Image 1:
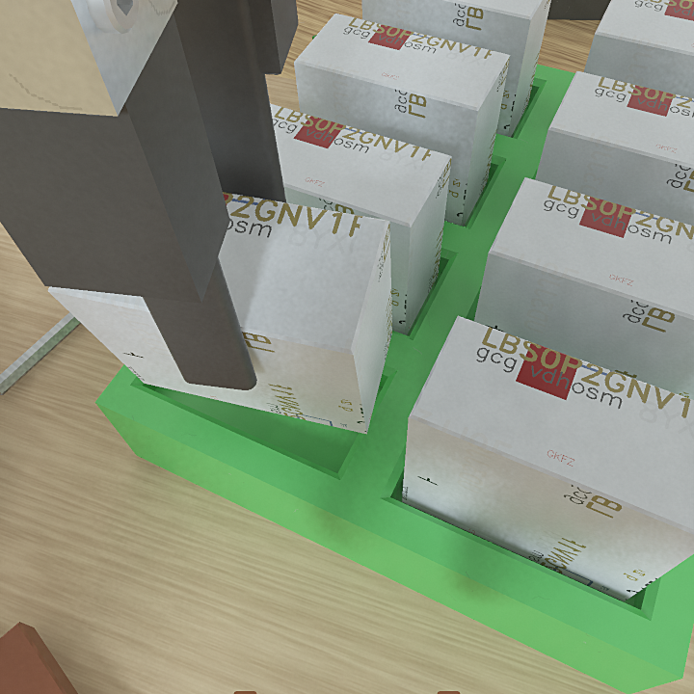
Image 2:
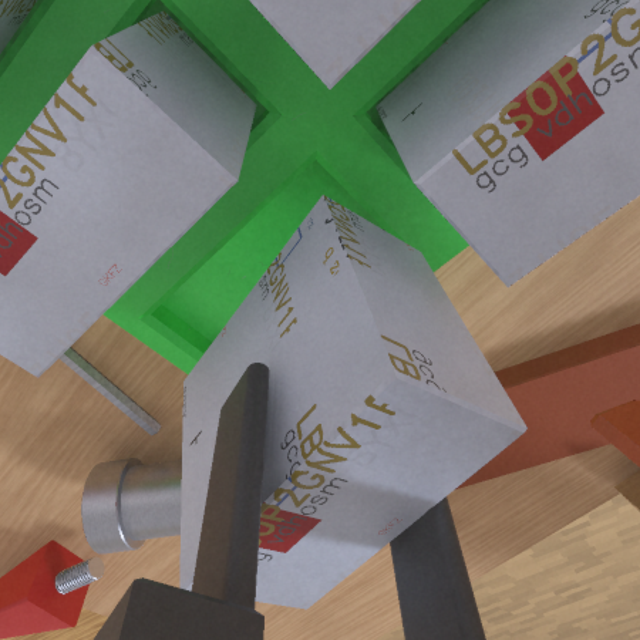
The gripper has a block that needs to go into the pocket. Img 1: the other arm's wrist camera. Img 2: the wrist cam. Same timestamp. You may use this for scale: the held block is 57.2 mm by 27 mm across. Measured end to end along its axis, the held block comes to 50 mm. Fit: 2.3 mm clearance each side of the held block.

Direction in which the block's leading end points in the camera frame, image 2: [-0.16, -0.60, 0.78]

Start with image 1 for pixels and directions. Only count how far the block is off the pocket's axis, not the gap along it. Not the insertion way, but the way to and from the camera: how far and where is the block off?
6 mm too close to the camera
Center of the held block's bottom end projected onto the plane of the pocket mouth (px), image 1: [278, 393]

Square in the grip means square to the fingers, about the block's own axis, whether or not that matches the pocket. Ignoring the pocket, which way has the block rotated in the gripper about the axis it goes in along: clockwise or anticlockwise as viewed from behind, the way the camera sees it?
clockwise

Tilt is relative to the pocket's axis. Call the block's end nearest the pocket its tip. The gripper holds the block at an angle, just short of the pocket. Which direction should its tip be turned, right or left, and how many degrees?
Left, 5 degrees
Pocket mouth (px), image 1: [263, 377]
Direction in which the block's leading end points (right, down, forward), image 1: [0.07, 0.39, 0.92]

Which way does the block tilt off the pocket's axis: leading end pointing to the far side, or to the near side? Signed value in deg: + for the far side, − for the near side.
9

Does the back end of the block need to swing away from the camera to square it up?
Yes
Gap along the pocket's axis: 19 mm
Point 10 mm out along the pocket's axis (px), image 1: [257, 358]
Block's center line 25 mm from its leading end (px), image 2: [315, 399]
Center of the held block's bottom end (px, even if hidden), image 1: [268, 358]
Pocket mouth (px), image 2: [271, 285]
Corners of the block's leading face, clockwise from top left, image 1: [182, 292], [389, 334], [365, 431], [148, 382]
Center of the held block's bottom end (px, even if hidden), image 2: [296, 318]
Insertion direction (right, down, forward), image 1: [0.04, 0.54, 0.84]
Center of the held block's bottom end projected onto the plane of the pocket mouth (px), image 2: [296, 277]

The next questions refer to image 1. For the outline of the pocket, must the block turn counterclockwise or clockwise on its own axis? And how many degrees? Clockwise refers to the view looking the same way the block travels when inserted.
11° clockwise
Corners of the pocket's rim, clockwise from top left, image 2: [148, 318], [316, 162], [402, 250], [236, 382]
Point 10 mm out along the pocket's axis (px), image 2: [269, 306]

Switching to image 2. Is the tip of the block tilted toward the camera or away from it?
toward

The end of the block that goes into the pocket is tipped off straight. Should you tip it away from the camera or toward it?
away

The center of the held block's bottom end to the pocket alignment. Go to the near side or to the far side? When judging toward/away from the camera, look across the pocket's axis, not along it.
Far side

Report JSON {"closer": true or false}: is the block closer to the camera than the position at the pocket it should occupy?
{"closer": true}
